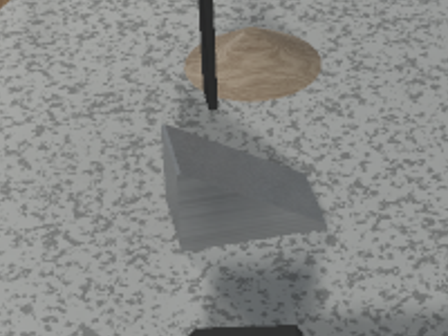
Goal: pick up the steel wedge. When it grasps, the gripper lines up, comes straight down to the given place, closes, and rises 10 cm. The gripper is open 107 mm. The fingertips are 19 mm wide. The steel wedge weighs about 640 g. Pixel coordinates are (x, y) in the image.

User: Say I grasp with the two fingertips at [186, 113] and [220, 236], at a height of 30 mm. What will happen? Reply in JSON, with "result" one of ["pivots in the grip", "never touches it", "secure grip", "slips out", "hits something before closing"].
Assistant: {"result": "secure grip"}
